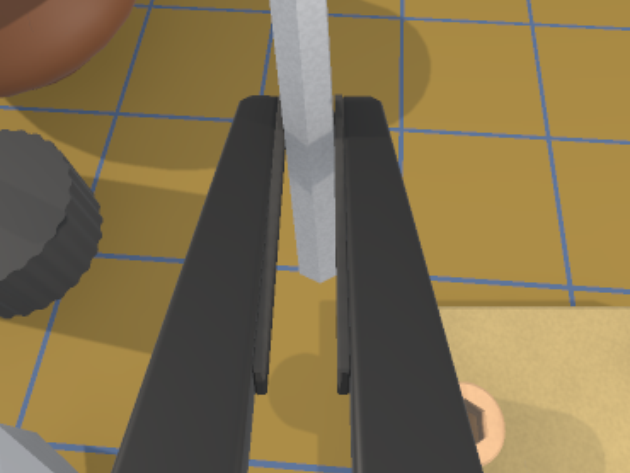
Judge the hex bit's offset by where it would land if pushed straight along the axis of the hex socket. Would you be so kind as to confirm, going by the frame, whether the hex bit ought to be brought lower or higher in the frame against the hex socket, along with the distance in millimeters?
Lower, 17.3 mm
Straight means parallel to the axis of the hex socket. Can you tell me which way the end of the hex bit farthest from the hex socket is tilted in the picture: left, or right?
Left
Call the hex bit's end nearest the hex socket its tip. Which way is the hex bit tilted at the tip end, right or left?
Right
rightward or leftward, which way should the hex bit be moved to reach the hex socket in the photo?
rightward
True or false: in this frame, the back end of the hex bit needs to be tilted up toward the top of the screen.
False
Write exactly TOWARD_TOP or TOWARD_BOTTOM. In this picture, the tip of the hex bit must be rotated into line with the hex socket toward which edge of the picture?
TOWARD_TOP
